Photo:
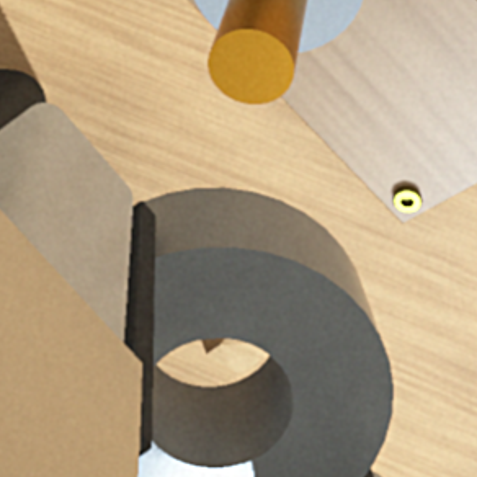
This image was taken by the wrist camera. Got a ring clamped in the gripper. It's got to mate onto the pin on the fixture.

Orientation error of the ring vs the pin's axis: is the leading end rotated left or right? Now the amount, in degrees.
left, 11.0°

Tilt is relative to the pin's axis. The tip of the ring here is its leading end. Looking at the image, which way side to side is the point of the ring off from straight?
Left
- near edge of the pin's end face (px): (259, 30)
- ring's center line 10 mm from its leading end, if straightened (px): (190, 415)
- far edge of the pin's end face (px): (241, 102)
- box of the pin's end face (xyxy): [207, 29, 294, 104]

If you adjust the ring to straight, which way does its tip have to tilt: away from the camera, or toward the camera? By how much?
Toward the camera, 12.9 degrees
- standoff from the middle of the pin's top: 45 mm
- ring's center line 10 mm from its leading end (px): (216, 401)
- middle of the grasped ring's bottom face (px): (210, 328)
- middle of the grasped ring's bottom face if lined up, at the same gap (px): (186, 304)

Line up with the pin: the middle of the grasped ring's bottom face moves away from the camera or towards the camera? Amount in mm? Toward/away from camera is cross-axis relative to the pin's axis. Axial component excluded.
towards, 2 mm

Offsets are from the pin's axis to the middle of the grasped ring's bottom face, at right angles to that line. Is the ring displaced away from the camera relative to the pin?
Yes
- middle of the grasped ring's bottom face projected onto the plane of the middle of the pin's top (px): (266, 85)
